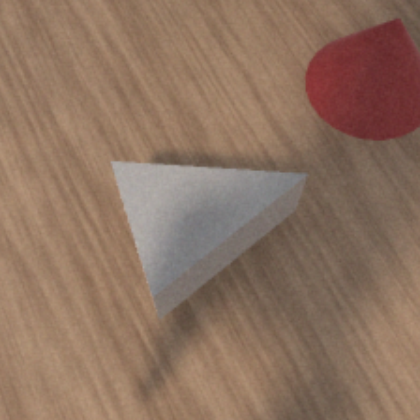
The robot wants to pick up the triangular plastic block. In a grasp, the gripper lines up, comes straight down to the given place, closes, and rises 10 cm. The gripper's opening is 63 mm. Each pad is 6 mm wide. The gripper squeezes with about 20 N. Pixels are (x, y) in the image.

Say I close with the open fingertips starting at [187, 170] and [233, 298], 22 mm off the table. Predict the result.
It's held firmly, and lifts cleanly.
